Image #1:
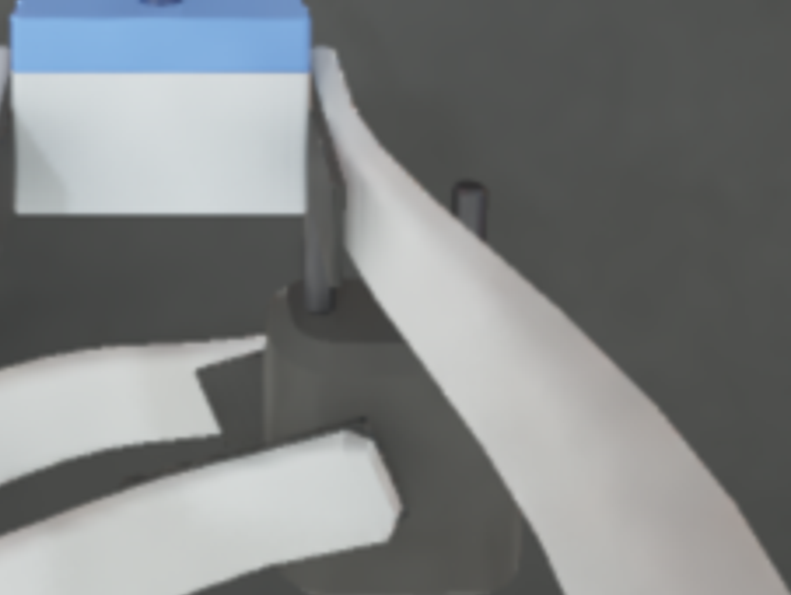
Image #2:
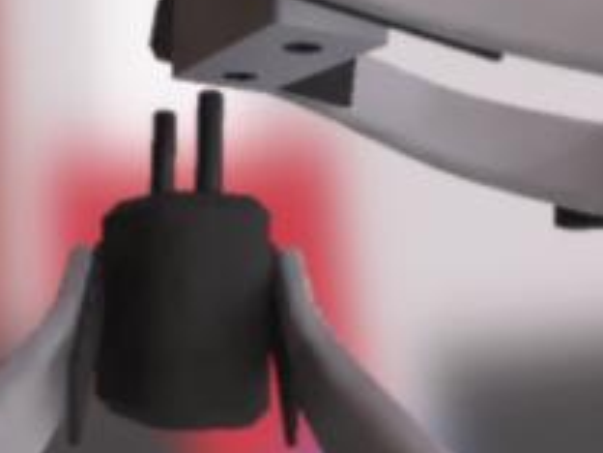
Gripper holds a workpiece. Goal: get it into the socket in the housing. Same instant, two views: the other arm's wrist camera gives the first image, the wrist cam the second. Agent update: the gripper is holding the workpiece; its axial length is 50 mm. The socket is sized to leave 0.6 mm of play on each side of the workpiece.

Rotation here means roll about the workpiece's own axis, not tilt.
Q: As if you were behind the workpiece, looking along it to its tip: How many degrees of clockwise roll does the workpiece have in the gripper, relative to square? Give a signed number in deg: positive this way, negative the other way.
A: +24
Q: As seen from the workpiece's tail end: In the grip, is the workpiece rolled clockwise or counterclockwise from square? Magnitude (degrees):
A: 24° clockwise
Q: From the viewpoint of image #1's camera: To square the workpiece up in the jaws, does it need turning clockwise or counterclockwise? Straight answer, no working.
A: clockwise
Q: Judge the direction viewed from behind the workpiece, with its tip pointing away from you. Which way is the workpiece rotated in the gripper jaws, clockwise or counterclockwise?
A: clockwise
